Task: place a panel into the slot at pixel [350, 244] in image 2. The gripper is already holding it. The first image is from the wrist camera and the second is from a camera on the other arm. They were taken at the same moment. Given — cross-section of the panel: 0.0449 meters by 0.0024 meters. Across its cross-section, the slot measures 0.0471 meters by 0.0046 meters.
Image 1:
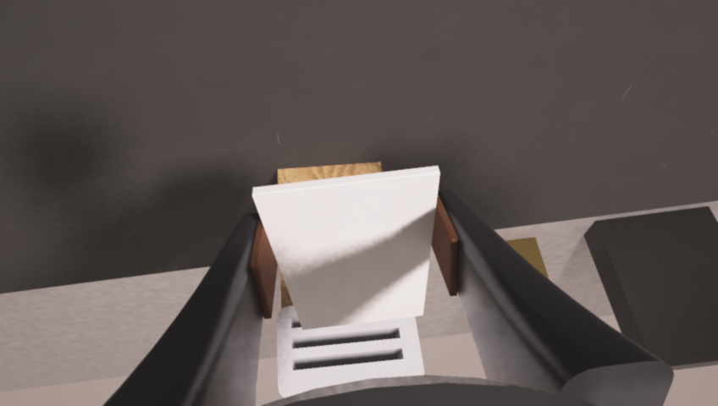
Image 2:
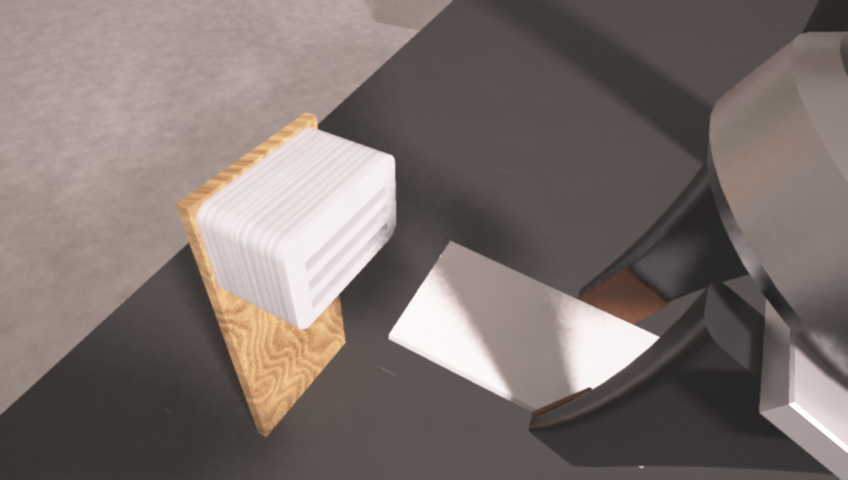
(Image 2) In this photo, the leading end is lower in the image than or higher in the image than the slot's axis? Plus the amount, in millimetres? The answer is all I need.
3.3 mm lower
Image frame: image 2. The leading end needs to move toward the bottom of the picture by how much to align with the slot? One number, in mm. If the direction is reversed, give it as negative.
-3.3
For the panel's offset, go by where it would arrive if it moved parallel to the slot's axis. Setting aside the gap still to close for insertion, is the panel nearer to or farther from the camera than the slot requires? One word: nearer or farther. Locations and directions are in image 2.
nearer
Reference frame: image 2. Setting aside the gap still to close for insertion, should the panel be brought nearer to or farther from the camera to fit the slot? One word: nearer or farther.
farther
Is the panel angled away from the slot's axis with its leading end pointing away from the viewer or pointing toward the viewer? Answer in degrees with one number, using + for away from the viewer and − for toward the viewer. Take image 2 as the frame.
-10
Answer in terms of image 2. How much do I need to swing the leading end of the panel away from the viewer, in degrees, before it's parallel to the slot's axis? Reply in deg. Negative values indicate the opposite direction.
+10
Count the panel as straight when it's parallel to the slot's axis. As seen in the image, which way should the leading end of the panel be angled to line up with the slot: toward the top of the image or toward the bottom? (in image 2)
bottom
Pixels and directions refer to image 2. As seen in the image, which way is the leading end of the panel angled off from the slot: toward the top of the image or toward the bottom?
top
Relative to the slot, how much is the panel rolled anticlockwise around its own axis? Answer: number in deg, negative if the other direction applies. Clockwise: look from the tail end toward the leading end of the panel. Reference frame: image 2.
0
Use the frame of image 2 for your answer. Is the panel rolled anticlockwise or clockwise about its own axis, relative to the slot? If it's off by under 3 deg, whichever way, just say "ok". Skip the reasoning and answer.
ok
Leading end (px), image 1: (362, 319)
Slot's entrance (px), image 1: (346, 338)
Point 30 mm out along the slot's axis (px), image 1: (346, 318)
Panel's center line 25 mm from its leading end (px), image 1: (358, 287)
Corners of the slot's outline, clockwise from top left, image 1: (291, 338), (398, 327), (400, 338), (292, 348)
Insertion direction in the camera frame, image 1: [-0.03, 0.49, 0.87]
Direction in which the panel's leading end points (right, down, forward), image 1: [0.06, 0.61, 0.79]
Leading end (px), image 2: (421, 285)
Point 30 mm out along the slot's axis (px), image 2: (424, 276)
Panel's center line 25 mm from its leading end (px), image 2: (492, 320)
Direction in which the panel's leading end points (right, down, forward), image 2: [-0.89, -0.41, 0.20]
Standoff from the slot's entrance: 32.0 mm
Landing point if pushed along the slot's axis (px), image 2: (340, 250)
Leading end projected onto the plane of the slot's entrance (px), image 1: (359, 340)
